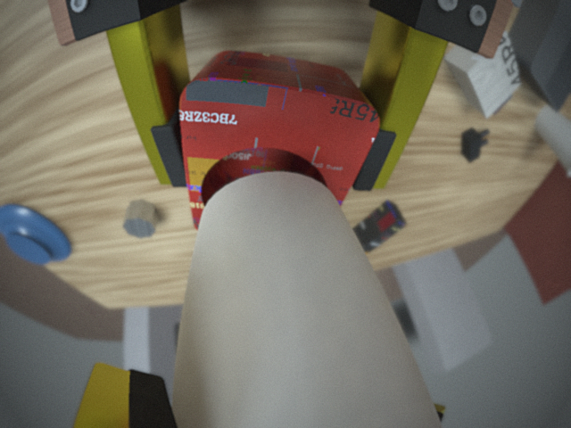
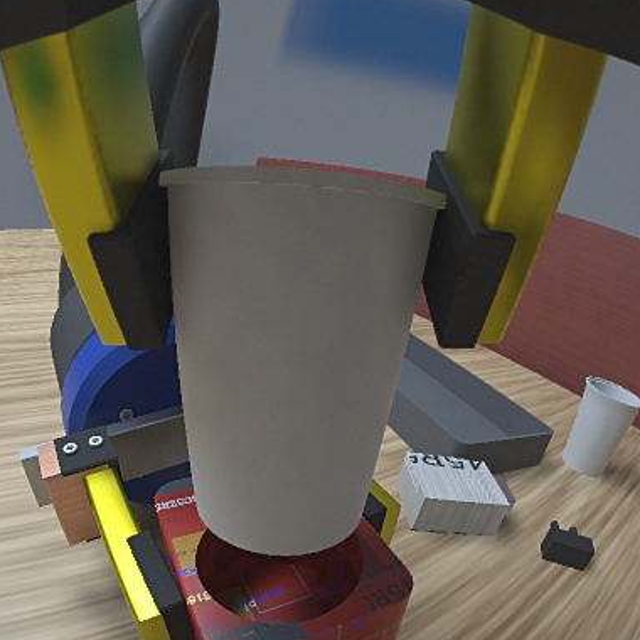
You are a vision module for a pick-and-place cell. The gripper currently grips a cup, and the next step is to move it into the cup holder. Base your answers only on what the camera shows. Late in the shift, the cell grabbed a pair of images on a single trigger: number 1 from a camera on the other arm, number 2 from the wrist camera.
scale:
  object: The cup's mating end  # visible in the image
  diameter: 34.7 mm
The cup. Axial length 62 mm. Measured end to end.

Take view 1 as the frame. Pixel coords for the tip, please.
(271, 229)

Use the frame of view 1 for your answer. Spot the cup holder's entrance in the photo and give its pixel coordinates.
(264, 200)

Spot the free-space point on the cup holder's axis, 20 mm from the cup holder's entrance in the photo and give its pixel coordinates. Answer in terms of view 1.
(262, 261)

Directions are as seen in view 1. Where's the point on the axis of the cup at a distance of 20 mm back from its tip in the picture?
(282, 304)

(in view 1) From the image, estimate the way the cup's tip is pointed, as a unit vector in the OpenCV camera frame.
[-0.14, -0.71, 0.69]

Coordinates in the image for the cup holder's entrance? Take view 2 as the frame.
(279, 554)

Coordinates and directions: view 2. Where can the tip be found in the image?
(279, 500)

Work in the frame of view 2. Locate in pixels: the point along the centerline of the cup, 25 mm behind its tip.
(286, 389)

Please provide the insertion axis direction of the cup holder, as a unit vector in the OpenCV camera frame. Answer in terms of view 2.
[-0.05, 0.88, 0.47]

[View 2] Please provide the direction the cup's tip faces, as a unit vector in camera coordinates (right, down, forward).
[-0.09, 0.93, 0.36]

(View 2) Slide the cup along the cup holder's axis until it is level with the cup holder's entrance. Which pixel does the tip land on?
(279, 541)

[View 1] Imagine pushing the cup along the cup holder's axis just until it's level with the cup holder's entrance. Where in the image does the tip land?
(271, 192)

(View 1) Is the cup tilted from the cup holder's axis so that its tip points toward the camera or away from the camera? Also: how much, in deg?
Away, 4 deg

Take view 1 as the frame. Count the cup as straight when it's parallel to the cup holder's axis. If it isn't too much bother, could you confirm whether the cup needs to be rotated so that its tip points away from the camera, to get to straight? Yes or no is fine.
No

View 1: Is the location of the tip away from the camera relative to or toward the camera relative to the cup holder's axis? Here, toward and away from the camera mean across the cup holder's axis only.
Toward

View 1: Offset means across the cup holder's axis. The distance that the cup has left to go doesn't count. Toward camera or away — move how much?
3 mm away from the camera.

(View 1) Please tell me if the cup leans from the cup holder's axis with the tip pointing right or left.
Left

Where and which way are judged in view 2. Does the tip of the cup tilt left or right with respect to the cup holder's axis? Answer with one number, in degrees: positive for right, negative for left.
-3

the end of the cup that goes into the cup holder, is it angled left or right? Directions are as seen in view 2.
left
